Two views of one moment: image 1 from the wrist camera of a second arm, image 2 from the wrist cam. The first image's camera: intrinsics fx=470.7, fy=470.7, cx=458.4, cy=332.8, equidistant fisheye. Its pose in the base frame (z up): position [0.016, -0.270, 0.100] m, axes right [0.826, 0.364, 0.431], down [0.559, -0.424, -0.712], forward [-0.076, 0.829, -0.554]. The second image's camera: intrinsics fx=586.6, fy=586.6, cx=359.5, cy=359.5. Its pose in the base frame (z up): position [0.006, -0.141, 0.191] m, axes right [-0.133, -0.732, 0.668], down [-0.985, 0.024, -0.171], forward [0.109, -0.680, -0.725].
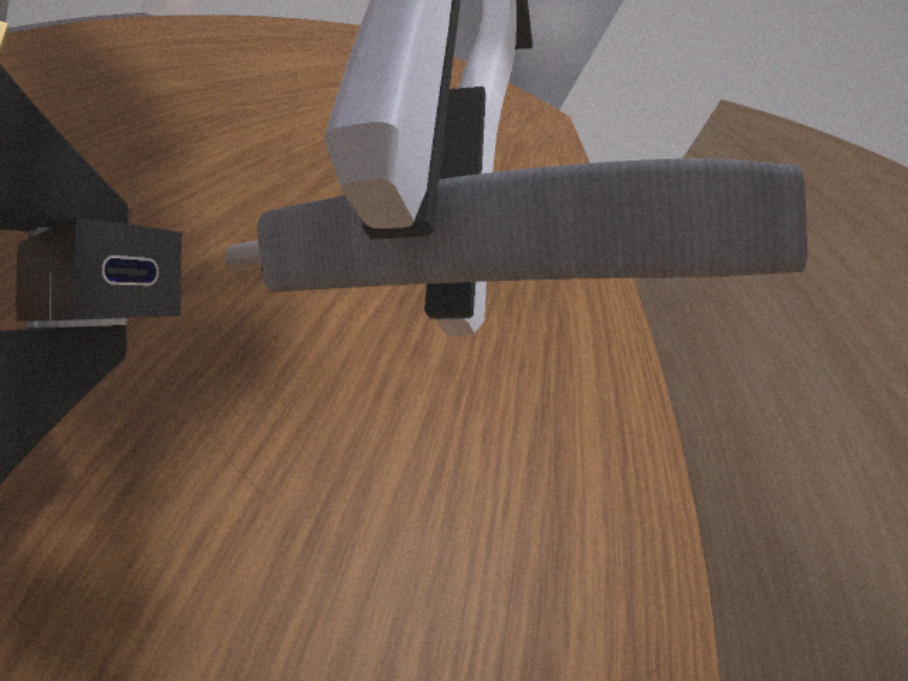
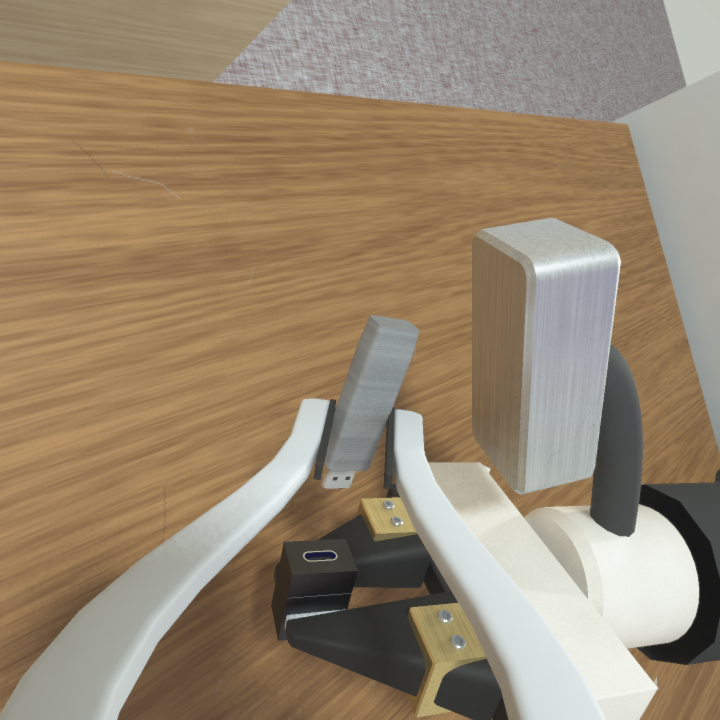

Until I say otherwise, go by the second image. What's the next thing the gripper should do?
Tilt the held USB plug's tail end 6 degrees left and 2 degrees closer to the camera, pivoting on its tip. Twist it 10 degrees clockwise, as seen from its tail end. Then push it straight in.
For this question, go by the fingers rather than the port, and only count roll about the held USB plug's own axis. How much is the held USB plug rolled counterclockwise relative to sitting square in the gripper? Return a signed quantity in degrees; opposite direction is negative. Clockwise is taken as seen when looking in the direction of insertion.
31
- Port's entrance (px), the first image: (131, 270)
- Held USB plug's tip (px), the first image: (254, 255)
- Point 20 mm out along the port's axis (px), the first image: (231, 256)
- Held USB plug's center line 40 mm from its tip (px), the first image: (699, 219)
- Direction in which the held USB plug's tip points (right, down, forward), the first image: [-0.91, -0.01, 0.41]
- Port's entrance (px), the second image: (320, 556)
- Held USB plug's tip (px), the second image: (335, 485)
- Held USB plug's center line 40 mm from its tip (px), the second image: (386, 346)
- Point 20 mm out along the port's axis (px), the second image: (334, 496)
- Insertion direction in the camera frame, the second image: [-0.20, 0.90, 0.39]
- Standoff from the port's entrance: 23.2 mm
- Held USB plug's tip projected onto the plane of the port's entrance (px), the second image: (319, 555)
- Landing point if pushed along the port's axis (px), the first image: (132, 272)
